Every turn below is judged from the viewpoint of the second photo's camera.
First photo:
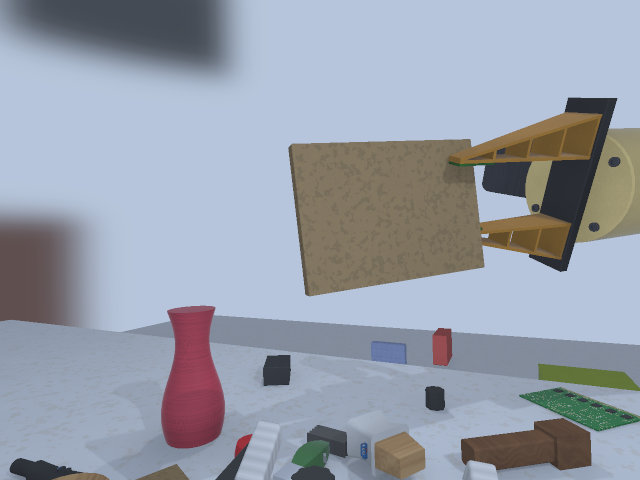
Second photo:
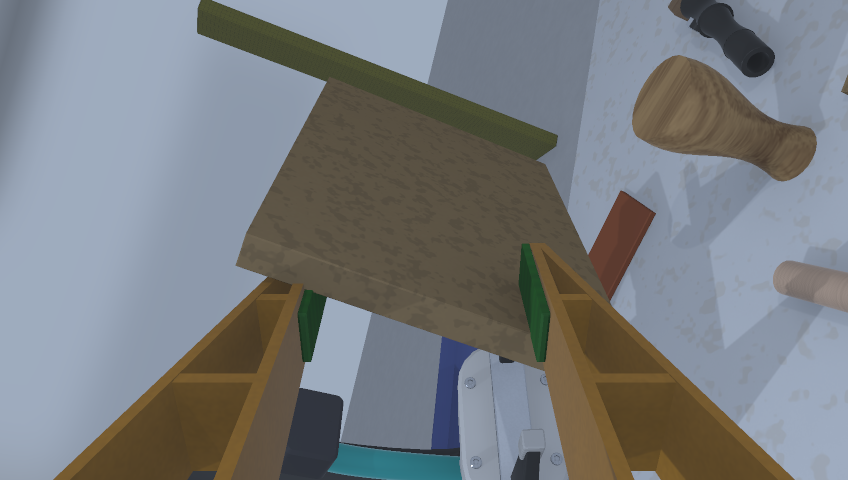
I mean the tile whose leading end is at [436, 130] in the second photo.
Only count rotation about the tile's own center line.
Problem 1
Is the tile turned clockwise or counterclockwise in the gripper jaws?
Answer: Clockwise
